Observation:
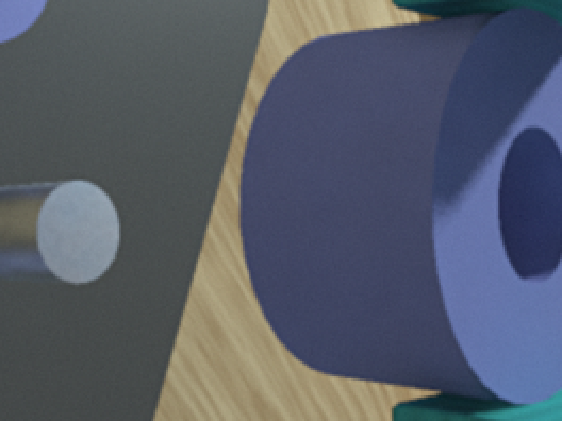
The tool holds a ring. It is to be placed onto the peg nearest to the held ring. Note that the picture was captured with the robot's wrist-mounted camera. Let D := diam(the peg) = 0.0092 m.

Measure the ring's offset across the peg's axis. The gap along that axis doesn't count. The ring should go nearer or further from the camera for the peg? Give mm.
Nearer, 2.6 mm.
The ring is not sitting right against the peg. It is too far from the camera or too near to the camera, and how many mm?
Too far from the camera, by 2.6 mm.
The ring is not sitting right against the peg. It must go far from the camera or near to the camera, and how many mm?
Near to the camera, by 2.6 mm.
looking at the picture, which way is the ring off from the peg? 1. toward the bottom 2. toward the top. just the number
2
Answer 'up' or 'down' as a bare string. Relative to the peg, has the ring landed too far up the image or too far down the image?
up
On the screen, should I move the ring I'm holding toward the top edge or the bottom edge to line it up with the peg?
bottom
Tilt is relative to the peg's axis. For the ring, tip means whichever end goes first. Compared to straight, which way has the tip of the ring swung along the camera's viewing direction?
Toward the camera
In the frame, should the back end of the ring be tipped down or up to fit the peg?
up
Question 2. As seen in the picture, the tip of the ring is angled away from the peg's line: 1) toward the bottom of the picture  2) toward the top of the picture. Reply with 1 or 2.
2
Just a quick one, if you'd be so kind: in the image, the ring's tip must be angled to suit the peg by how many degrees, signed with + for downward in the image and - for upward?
+2°
